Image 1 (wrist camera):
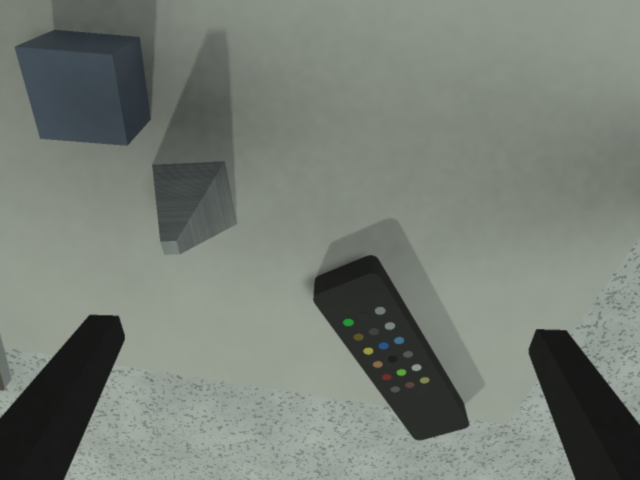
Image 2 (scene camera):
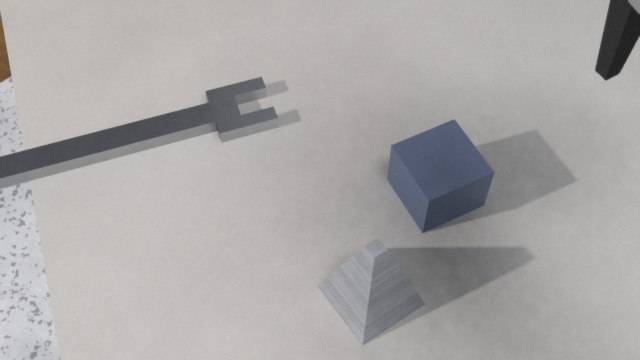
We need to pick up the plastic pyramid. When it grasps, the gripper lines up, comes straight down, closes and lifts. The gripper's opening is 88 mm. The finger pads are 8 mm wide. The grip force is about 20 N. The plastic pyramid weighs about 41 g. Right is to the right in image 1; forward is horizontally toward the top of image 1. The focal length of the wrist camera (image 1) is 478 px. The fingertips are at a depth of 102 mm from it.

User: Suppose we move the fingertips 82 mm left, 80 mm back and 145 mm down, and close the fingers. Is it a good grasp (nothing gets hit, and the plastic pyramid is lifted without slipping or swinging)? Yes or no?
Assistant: Yes
